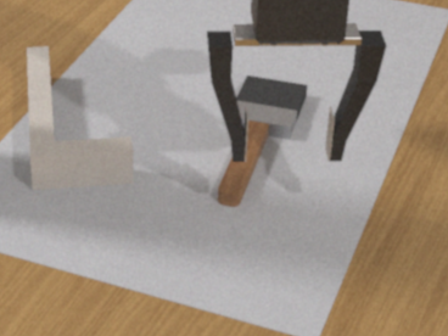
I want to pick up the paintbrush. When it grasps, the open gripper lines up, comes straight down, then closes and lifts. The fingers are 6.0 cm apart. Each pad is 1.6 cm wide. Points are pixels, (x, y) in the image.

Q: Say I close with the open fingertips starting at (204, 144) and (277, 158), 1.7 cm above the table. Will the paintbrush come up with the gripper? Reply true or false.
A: false
